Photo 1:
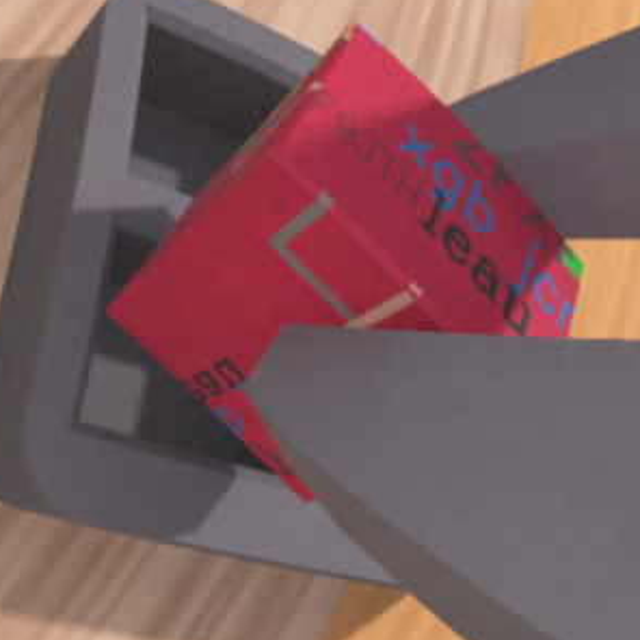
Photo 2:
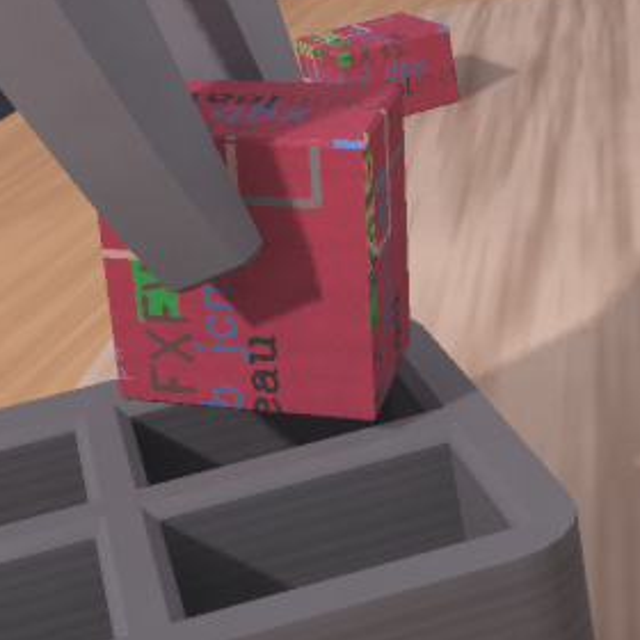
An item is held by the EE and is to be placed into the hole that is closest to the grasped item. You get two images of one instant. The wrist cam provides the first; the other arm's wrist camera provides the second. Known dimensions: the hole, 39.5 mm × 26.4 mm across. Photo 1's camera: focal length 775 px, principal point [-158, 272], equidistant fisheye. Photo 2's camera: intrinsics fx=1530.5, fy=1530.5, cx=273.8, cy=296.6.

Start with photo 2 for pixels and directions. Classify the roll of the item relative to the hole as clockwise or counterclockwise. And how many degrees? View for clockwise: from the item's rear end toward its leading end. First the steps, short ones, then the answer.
Across its leading end, its midline runs from [154, 362] to [389, 381]
Matched to the hole, that would run from [148, 391] to [387, 352]
So it's rolled about 29° clockwise
Final answer: 29° clockwise

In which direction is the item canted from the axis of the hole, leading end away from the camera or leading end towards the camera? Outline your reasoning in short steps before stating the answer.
If it were straight, the item would be seen about 67° from end-on
It's seen about 61° from end-on
Its rear end leans 67 - 61 = 6° towards the camera, so its leading end points away from the camera
Final answer: Away

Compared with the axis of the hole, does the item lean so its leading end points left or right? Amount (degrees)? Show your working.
Leading end at [269, 372]
30 mm back along its center line: [253, 174]
If it were straight, that would be at [226, 171]
The difference has a component of 25.6 px right
At about 7.47 px/mm, that's 25.6 / 7.47 = 3.4 mm
Its rear end leans asin(3.4 / 30) = 7° that way, so its leading end points left
Final answer: 7° left

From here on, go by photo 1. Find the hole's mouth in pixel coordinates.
[231, 359]

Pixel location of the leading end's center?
[251, 345]

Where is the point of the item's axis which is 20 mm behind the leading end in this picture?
[342, 290]

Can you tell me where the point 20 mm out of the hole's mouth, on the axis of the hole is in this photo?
[326, 334]

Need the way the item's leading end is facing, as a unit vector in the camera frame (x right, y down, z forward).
[-0.05, 0.37, 0.93]

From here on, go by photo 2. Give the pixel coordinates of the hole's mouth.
[270, 405]

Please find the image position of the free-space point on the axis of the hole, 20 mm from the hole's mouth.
[243, 276]

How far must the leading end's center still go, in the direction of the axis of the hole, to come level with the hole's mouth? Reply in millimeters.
5.5 mm

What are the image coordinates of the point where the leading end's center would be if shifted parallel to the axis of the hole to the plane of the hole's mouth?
[276, 407]

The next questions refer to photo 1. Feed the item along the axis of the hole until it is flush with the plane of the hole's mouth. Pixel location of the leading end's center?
[228, 351]

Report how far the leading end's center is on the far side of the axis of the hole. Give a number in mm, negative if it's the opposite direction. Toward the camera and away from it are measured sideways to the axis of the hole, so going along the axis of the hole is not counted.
-0.2
